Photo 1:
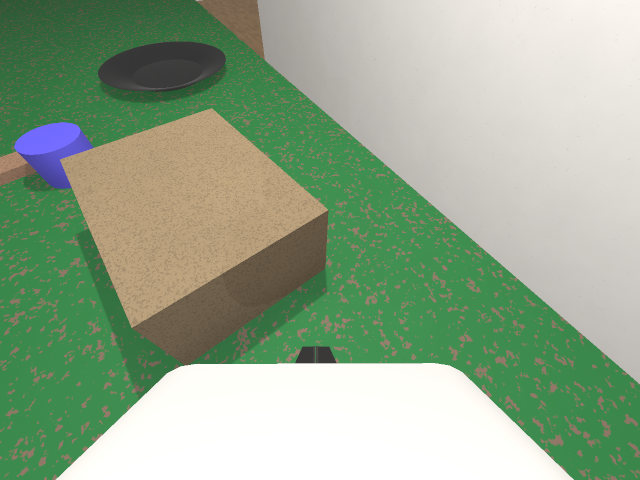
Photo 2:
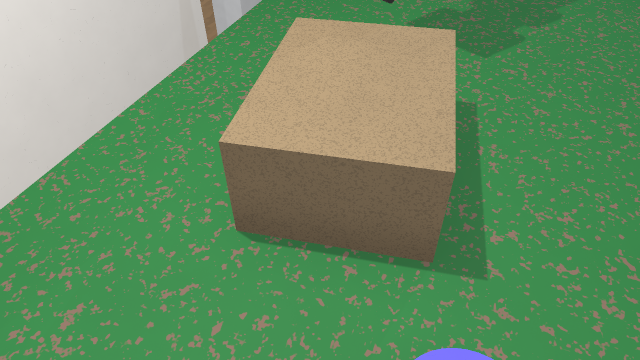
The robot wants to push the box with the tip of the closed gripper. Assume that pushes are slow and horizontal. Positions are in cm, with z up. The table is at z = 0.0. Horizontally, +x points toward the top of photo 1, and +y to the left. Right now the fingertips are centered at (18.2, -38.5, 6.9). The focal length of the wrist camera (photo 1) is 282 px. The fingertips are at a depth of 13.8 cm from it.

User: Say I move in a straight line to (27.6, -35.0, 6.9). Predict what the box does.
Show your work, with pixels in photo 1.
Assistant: The push goes from (315, 356) to (266, 214).
In photo 1, it goes mostly up.
The center of mass is at (200, 217). Projected to the push's height, it's at (187, 188).
The push's line passes right of the center of mass.
Pushing up, right of the center of mass, turns it counterclockwise.
Answer: It slides, and turns counterclockwise by about 10° (seen from above).
